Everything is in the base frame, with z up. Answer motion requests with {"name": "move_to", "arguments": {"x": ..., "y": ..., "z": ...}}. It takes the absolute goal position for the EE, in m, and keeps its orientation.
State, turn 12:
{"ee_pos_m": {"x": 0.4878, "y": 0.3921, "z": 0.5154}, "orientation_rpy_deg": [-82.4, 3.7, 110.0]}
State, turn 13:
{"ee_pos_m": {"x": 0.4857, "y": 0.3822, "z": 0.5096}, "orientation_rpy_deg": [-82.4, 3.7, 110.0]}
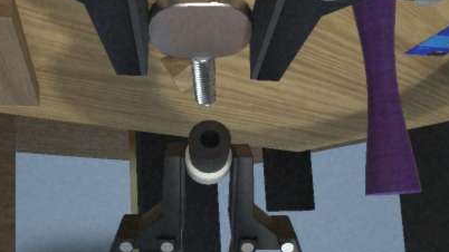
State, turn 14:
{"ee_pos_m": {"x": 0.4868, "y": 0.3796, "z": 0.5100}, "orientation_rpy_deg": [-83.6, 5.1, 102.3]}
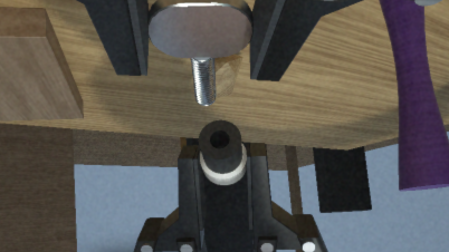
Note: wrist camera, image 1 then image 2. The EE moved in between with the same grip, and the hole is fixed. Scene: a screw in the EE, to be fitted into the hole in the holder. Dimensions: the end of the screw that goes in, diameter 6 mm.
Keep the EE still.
{"name": "move_to", "arguments": {"x": 0.4868, "y": 0.3796, "z": 0.5100}}
